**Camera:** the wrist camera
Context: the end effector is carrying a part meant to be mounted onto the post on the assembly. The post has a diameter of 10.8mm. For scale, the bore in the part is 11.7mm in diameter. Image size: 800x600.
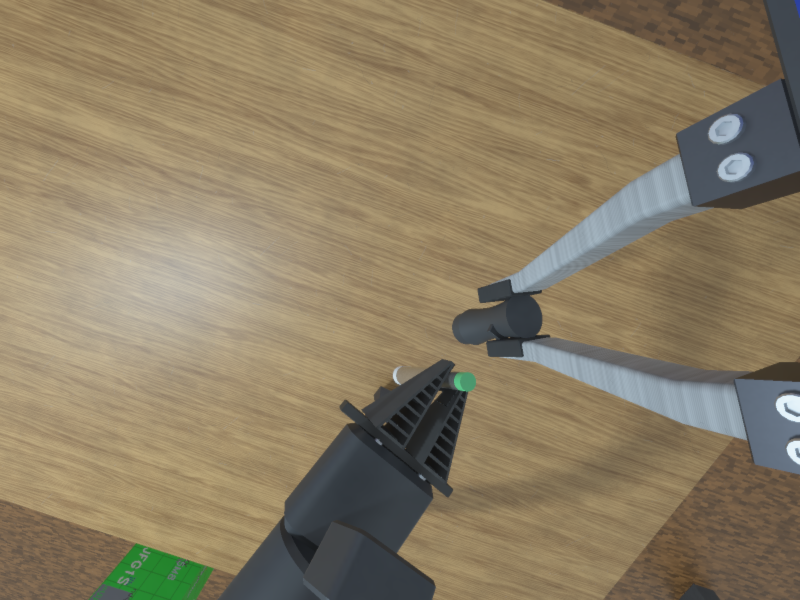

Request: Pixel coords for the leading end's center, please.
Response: (465, 328)

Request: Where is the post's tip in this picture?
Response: (468, 381)

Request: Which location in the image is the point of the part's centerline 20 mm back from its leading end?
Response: (489, 323)

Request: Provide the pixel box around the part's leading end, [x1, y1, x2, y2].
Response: [451, 313, 478, 344]

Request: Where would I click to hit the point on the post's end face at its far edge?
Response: (476, 381)

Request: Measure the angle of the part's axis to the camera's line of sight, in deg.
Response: 33

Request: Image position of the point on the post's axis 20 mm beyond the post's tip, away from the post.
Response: (490, 384)

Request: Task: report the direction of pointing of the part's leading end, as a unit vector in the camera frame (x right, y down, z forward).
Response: [-0.36, 0.20, 0.91]

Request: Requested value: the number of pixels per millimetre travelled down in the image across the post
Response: 1.8

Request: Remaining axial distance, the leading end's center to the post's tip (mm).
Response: 21.3 mm

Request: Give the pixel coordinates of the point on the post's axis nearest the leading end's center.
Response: (491, 384)

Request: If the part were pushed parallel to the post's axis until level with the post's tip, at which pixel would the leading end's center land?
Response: (444, 332)

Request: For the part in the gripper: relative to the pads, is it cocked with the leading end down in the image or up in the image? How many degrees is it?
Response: 3 degrees down

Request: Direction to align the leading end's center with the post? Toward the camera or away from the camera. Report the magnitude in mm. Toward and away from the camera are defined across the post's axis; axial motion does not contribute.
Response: 13.9 mm away

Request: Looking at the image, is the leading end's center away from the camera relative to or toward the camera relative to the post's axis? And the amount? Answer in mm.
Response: 13.9 mm toward

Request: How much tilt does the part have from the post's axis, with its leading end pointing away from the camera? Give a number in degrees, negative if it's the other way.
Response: 1
